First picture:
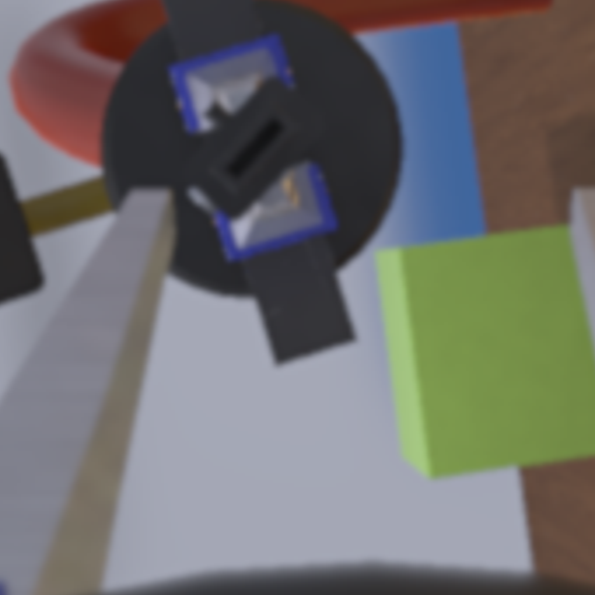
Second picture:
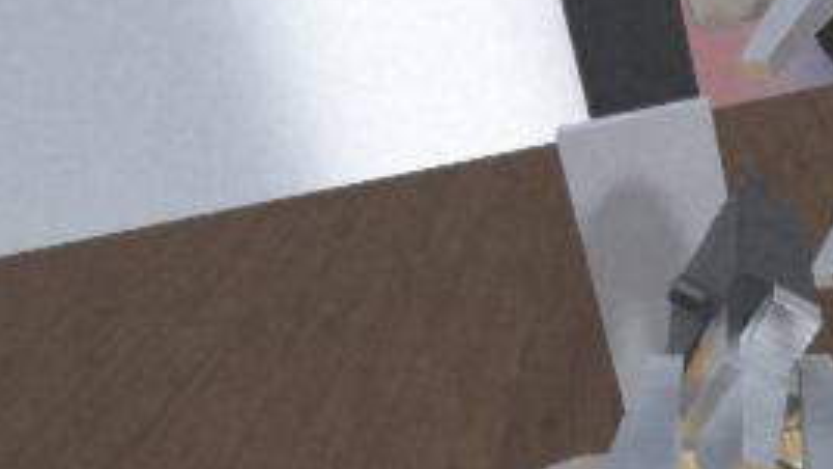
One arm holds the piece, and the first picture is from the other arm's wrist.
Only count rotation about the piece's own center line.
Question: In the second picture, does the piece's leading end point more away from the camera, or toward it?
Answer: Away
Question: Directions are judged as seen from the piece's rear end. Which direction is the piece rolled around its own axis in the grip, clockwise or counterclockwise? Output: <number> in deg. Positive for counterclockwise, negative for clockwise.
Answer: -30.2
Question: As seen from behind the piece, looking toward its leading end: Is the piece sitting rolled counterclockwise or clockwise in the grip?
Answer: Clockwise
